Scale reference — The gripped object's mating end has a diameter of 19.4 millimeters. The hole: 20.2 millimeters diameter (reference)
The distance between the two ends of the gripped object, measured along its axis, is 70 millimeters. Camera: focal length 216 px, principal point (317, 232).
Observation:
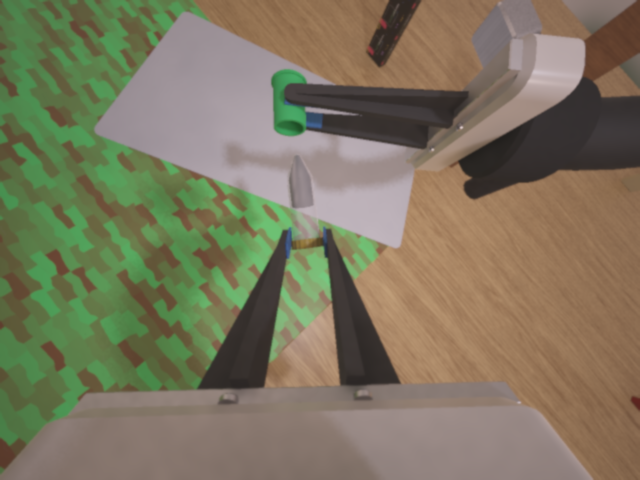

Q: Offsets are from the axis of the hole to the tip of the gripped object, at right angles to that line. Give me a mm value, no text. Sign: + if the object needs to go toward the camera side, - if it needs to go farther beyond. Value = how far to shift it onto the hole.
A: 5.7

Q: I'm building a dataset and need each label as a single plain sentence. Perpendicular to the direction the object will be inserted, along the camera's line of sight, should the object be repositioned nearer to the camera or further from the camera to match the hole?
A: It should be repositioned nearer to the camera.

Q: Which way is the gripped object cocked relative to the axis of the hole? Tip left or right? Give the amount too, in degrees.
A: left, 6°

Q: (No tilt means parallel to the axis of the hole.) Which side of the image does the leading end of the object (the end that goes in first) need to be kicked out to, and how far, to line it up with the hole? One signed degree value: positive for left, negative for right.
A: -6°

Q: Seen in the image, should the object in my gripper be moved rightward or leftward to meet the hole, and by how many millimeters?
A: Leftward, 4.8 mm
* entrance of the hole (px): (289, 128)
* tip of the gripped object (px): (296, 155)
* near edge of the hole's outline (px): (289, 120)
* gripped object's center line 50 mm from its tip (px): (304, 220)
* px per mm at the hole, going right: 1.4
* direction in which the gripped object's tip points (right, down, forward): [-0.12, -0.99, 0.04]
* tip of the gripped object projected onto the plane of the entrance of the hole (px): (296, 132)
